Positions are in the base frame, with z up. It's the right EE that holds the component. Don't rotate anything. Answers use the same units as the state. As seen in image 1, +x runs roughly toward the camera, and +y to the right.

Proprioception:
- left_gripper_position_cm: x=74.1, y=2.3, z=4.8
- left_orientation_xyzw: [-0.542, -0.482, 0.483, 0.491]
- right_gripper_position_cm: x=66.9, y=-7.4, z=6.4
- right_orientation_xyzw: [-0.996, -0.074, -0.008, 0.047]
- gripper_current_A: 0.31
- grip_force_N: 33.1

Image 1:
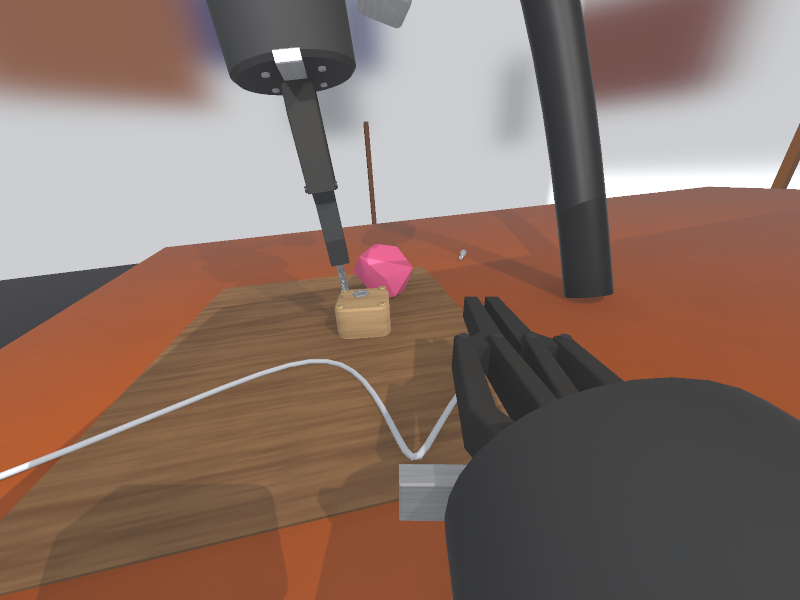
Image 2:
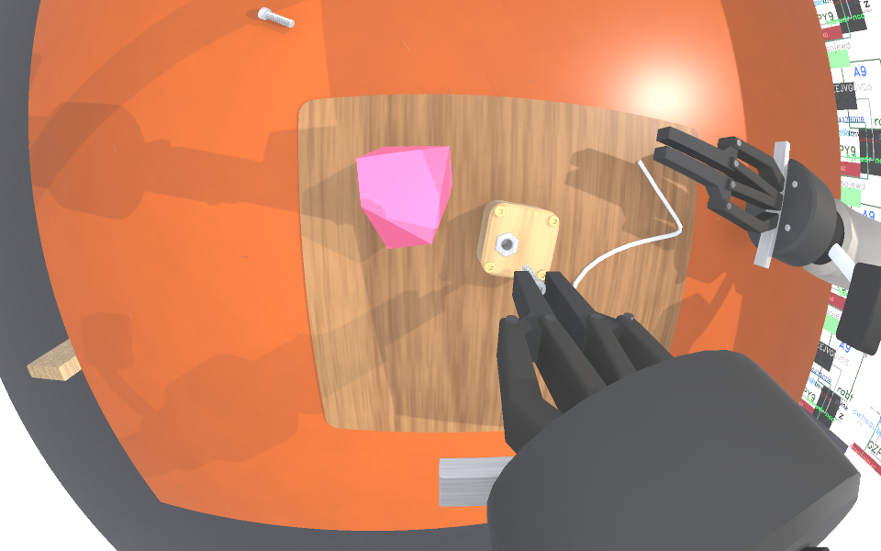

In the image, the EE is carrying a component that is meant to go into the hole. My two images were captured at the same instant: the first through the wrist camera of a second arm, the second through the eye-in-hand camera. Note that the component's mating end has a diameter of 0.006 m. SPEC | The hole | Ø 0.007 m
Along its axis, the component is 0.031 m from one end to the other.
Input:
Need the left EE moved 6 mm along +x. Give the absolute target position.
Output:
x=74.7, y=2.3, z=4.8
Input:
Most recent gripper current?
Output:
0.31 A
